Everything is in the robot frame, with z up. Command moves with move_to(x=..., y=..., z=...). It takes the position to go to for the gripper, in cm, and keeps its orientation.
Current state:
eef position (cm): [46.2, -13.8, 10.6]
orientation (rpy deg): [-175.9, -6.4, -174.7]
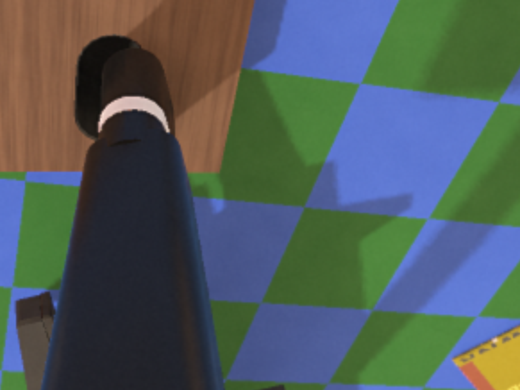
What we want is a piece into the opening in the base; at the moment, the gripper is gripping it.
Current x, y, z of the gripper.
[46.2, -13.8, 10.6]
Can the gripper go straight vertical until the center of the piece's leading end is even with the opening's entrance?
move_to(x=46.2, y=-13.8, z=10.5)
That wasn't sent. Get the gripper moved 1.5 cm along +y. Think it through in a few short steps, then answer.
Now at [46.2, -13.8, 10.6]
Move by [0.0, 1.5, 0.0]
x: 46.2 + 0.0 = 46.2
y: -13.8 + 1.5 = -12.3
z: 10.6 + 0.0 = 10.6
Answer: move_to(x=46.2, y=-12.3, z=10.6)
